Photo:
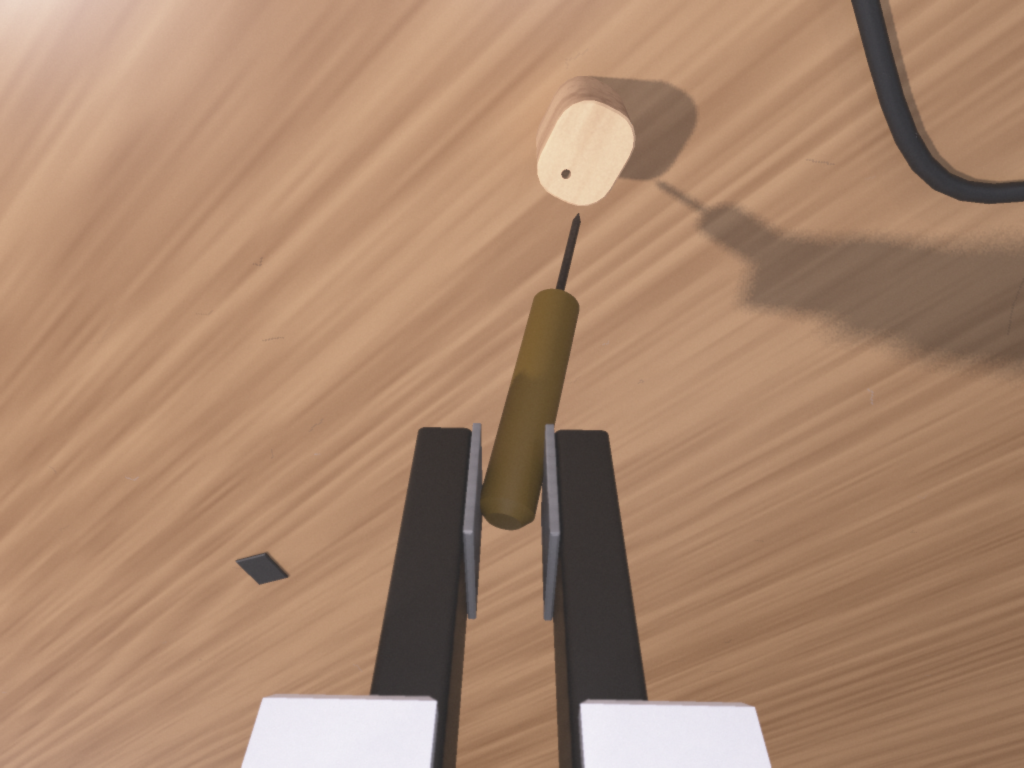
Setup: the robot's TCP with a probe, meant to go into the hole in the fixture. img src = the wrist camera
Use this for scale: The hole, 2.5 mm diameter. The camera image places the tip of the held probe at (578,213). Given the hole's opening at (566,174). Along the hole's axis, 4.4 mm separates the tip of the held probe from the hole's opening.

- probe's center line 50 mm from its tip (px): (540,369)
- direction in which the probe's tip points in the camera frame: [0.21, -0.79, 0.57]
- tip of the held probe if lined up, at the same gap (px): (567,180)
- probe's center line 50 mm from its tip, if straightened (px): (595,321)
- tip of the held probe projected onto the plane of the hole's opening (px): (577,206)

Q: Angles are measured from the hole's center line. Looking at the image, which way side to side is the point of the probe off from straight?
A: Right

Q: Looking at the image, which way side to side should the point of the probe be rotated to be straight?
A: Left

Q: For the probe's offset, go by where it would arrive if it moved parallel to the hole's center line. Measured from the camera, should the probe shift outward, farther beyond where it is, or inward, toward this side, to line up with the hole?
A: Inward

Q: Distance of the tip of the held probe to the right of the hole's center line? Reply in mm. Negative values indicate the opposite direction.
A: 1.6

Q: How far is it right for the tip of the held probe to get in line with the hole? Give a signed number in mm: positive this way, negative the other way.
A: -1.6

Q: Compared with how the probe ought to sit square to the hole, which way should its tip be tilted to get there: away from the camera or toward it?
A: Away from the camera

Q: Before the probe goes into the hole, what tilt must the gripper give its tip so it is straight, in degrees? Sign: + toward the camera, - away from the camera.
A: -14°
